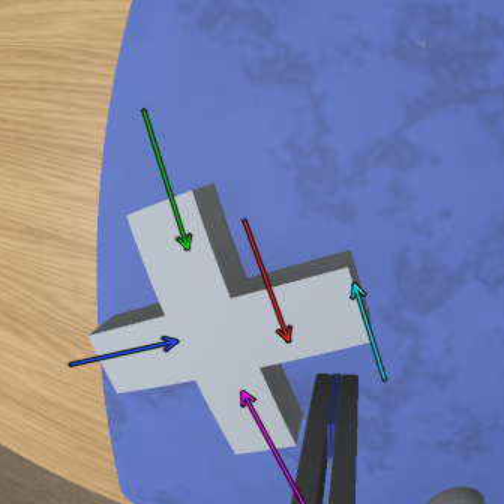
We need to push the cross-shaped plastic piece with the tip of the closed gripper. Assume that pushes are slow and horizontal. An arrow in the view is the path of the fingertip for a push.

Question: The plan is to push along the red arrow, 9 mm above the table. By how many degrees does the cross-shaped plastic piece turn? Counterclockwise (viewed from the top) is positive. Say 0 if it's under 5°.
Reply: -28
